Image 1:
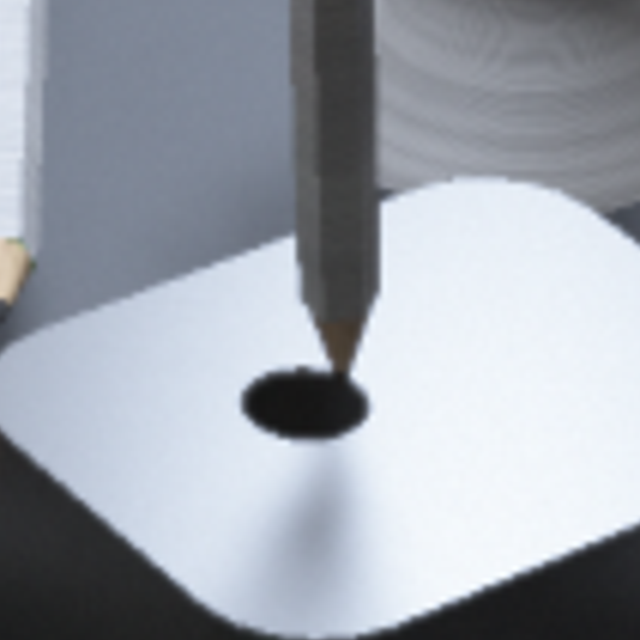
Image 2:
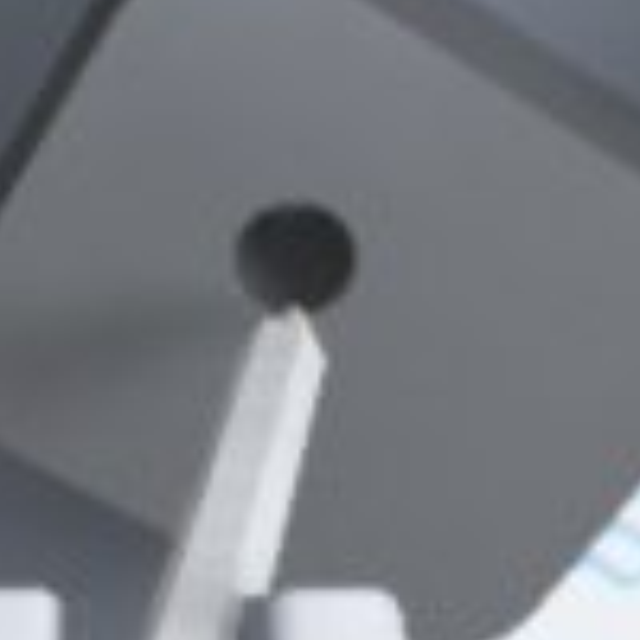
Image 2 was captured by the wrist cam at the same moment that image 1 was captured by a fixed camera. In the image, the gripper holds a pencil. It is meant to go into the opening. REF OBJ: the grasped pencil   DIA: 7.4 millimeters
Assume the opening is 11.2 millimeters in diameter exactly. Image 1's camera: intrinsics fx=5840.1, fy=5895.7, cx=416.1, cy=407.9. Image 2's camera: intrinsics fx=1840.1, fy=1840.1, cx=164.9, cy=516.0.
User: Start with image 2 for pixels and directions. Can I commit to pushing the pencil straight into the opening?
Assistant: No. Swing the pencil's tail end 8.5 degrees right, pivoting on its leading end. Shift the pencil 3 mm closer to the camera. Then push it straight in.
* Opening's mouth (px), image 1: x=305, y=404
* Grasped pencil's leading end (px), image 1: x=342, y=385
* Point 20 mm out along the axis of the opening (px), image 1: x=313, y=218
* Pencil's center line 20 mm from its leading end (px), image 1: x=337, y=216
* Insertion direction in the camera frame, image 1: [-0.04, 0.83, 0.56]
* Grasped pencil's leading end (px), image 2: x=296, y=307
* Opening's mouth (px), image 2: x=292, y=262
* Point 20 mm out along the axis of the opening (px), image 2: x=299, y=353
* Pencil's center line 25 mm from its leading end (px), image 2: x=259, y=430
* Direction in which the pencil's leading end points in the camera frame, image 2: [0.18, -0.49, 0.85]
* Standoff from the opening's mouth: 3 mm
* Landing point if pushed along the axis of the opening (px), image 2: x=295, y=295
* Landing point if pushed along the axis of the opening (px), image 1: x=341, y=411
